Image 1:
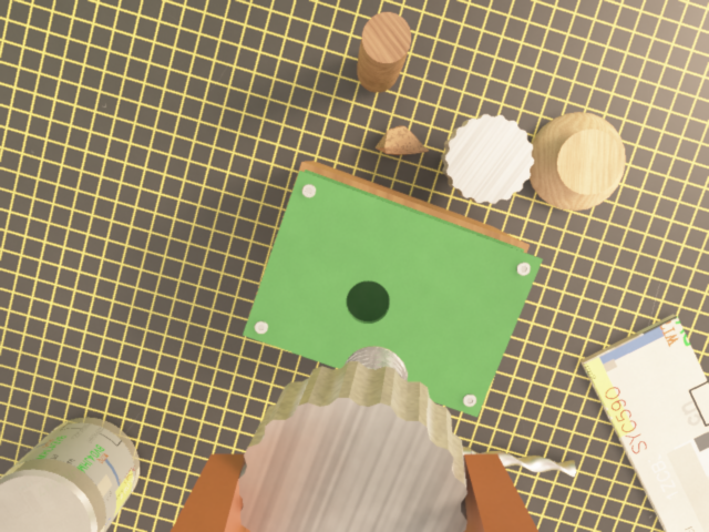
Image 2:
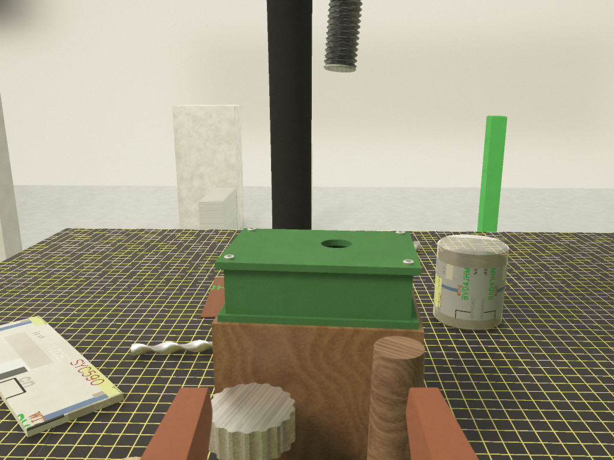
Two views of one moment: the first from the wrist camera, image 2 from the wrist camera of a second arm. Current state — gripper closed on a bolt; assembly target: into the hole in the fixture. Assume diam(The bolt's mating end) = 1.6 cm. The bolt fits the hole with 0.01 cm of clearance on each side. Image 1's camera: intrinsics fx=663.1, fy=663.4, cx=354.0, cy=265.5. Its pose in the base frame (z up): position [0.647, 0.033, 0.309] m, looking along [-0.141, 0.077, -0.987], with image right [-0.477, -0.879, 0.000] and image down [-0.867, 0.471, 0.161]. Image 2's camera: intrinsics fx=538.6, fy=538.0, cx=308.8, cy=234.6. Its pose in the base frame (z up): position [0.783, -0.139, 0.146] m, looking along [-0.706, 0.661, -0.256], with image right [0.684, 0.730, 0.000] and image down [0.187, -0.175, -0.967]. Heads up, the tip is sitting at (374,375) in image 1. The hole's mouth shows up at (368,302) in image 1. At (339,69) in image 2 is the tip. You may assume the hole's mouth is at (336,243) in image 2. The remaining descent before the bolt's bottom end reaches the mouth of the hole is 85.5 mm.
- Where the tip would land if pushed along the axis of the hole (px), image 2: (337,244)
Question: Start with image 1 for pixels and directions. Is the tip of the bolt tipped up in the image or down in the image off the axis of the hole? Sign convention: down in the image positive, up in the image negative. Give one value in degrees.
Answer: -5
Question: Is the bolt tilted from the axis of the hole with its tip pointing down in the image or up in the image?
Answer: Up
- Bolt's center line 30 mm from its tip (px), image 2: (345,3)
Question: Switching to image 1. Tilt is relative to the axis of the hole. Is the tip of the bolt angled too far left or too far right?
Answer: Too far right
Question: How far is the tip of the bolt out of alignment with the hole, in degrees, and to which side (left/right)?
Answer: 6 degrees, right
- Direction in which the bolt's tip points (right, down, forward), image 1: [0.11, -0.25, 0.96]
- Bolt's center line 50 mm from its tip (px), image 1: (351,498)
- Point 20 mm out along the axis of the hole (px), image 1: (369,315)
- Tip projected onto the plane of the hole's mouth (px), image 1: (367,300)
